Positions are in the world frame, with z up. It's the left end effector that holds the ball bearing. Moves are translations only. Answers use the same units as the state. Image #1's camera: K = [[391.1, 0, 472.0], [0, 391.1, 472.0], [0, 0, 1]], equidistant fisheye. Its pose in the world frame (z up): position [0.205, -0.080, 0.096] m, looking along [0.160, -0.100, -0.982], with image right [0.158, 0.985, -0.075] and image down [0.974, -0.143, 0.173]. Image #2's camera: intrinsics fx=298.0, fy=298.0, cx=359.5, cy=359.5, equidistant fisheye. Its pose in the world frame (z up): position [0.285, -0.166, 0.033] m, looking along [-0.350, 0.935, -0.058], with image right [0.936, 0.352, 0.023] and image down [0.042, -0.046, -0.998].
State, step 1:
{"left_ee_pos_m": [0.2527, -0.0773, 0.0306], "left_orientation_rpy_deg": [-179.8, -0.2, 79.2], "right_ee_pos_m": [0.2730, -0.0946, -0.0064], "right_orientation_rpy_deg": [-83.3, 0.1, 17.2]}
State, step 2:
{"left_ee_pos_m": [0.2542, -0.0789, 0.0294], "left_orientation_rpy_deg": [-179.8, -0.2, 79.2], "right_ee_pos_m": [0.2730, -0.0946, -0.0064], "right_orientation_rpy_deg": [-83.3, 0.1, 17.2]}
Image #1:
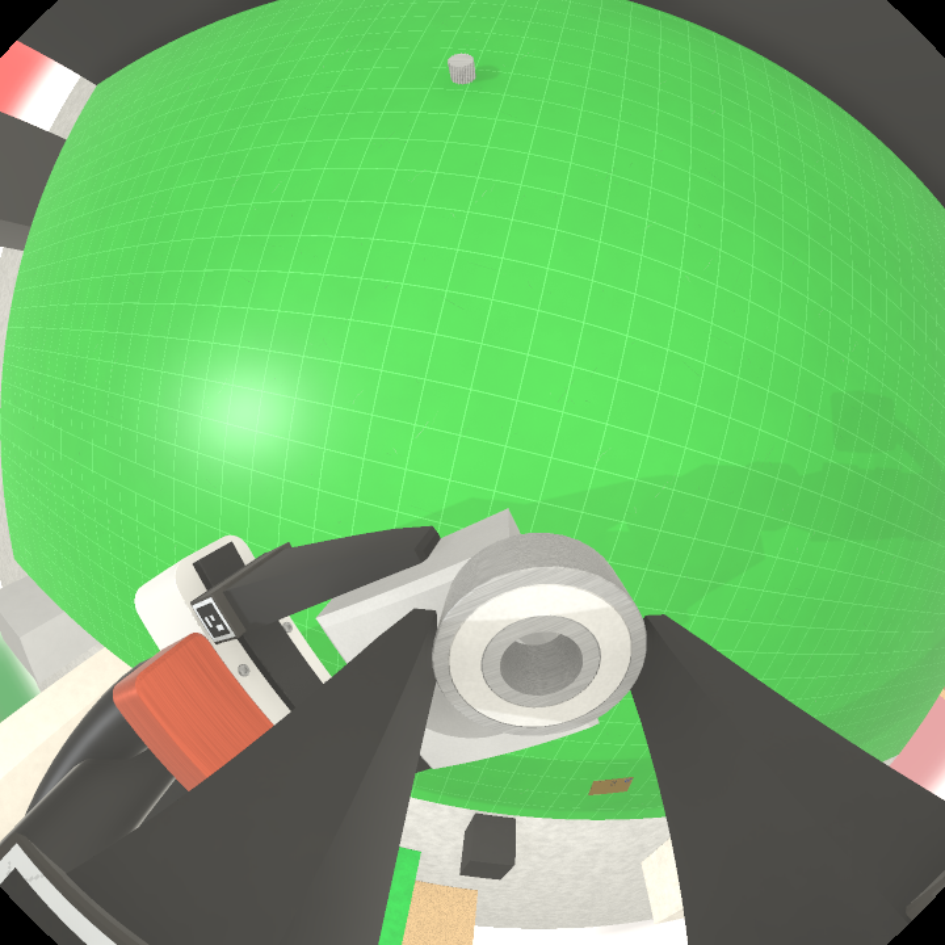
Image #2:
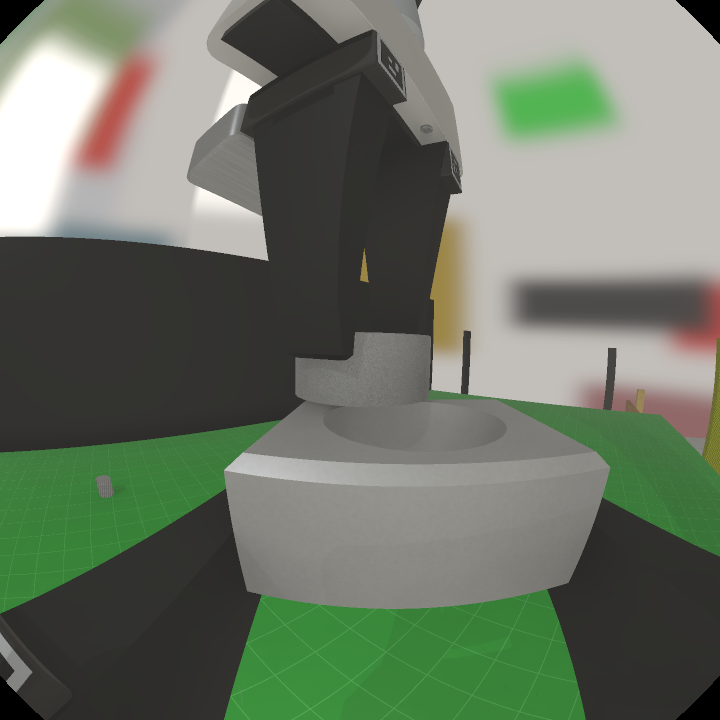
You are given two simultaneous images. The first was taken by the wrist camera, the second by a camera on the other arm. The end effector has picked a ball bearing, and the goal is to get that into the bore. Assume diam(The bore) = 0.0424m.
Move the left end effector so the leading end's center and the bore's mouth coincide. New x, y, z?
[0.2747, -0.0990, 0.0279]
